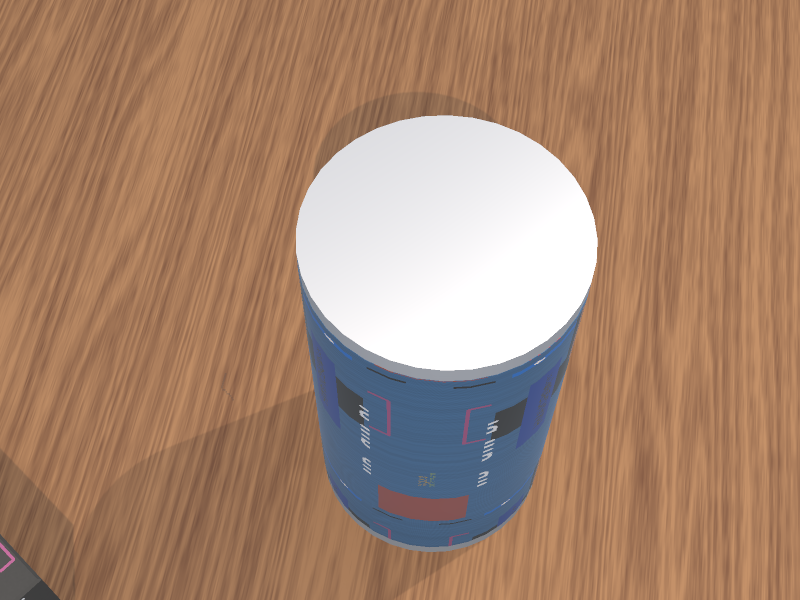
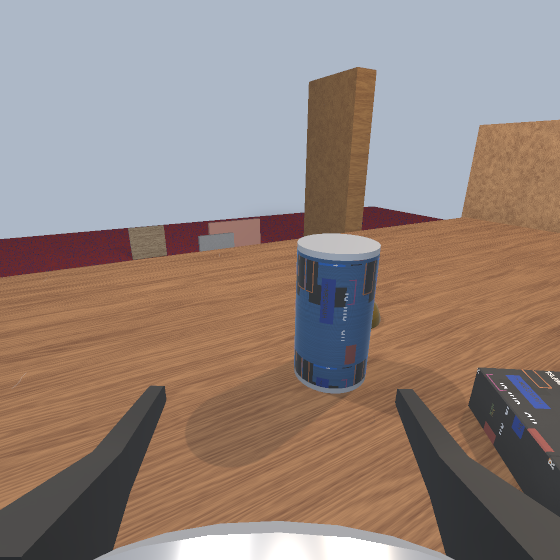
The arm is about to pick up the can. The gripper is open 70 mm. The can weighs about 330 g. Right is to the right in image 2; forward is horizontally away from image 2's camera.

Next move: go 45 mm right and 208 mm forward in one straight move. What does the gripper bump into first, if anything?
The can
